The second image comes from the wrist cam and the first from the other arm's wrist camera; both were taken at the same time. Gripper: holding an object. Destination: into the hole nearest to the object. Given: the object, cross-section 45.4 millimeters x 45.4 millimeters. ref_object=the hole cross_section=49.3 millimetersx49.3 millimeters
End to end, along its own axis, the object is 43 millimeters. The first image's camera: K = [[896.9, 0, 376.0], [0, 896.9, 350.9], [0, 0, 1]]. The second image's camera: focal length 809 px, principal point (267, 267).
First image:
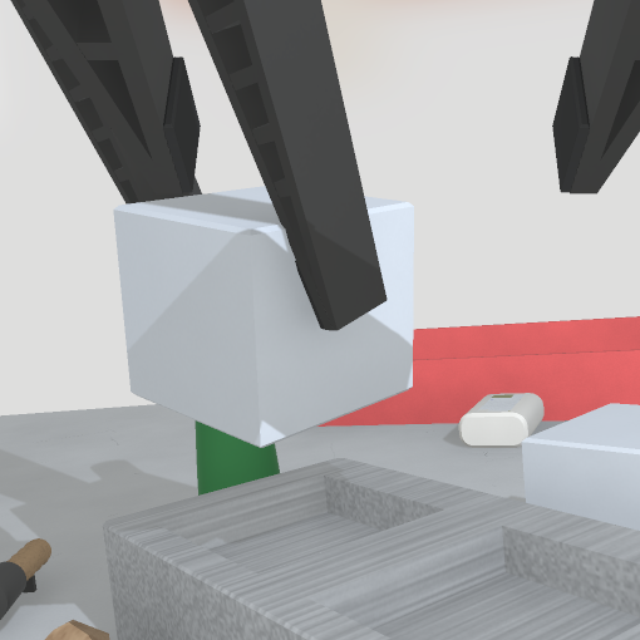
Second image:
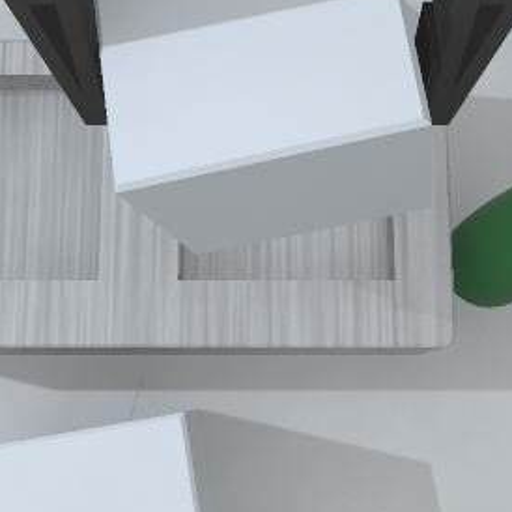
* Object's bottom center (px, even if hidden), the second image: (293, 122)
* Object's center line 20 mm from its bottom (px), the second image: (274, 79)
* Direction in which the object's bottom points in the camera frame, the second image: [0.19, 0.20, 0.96]
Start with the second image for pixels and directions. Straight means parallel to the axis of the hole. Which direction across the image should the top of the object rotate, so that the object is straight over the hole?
Right
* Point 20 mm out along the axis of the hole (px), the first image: (287, 433)
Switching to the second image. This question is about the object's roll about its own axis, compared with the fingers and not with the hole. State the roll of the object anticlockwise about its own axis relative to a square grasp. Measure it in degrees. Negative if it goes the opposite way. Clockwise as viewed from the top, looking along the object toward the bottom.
9
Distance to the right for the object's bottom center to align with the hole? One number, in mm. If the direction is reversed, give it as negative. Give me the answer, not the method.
-0.5
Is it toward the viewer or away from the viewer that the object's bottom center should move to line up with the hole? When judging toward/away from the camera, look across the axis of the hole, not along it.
Toward
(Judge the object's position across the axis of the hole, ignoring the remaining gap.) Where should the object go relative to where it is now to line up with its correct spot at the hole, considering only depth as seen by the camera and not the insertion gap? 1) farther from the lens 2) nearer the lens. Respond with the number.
2
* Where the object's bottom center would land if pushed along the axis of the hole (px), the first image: (286, 518)
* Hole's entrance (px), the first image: (296, 516)
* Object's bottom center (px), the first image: (272, 393)
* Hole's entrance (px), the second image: (286, 175)
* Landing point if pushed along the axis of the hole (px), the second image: (289, 165)
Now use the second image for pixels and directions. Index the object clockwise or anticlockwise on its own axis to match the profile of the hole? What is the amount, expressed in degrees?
9 degrees clockwise
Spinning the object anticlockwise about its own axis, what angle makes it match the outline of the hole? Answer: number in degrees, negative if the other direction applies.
-9
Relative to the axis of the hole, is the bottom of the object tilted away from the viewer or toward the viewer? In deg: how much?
2 degrees toward
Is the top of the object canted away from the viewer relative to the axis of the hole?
Yes
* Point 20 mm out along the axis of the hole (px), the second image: (288, 149)
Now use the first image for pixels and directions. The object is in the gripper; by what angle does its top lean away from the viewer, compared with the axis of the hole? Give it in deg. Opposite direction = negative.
-11
